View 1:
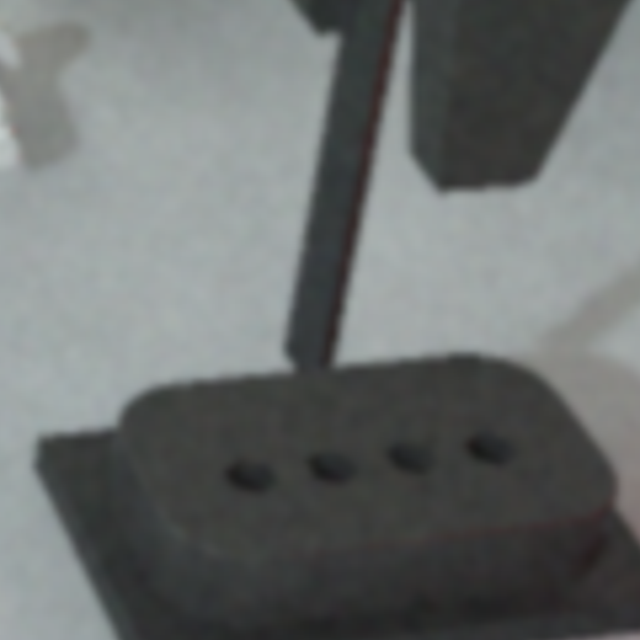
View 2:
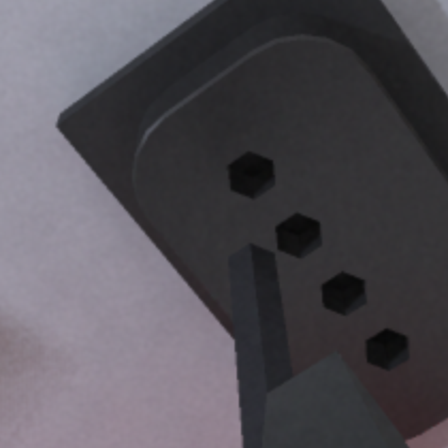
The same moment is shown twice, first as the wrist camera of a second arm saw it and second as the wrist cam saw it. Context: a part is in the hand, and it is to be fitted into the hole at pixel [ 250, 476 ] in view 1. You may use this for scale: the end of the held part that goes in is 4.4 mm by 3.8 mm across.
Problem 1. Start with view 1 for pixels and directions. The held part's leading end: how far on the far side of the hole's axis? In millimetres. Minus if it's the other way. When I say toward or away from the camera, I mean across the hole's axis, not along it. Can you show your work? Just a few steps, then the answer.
View 1: tip at (308, 359), hole at (250, 476)
View 2: tip at (252, 266), hole at (251, 175)
Let g be the gap along the axis, d the offset away from view 1's camera, and s the offset to the right in view 1
s ≈ 2.6 mm
In view 1 it looks 10.2 mm out along the axis: 0.79 g + 0.61 d = 10.2
In view 2 it looks -0.3 mm across the axis (right is positive): 1.0 d + 0.09 s = -0.3
Solving: g = 13.3 mm, d = -0.5 mm
=> -0.5

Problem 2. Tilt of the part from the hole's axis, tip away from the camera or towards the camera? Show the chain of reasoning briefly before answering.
Tip at (308, 359)
30 mm back along its center line: (371, 25)
If it were straight, that would be at (376, 33)
The difference has a component of 6.4 px away from the camera
At about 6.43 px/mm, that's 6.4 / 6.43 = 1.0 mm
Its rear end leans asin(1.0 / 30) = 2° that way, so its tip points towards the camera
=> Towards

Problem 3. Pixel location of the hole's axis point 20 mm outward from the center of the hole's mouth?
(290, 280)

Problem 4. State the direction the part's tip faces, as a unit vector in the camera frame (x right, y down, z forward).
[-0.08, 0.81, 0.58]

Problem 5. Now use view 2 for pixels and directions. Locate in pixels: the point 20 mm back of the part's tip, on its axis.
(265, 384)

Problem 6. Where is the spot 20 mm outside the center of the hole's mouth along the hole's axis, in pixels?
(255, 272)

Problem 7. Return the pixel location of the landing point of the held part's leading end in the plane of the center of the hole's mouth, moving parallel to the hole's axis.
(249, 202)

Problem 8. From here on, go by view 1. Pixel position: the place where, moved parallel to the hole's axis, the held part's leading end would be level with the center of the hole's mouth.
(281, 486)

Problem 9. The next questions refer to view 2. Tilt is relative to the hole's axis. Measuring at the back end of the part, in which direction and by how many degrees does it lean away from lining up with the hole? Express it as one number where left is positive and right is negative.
-2°

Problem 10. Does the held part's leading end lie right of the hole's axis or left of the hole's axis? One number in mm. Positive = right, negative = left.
-0.2
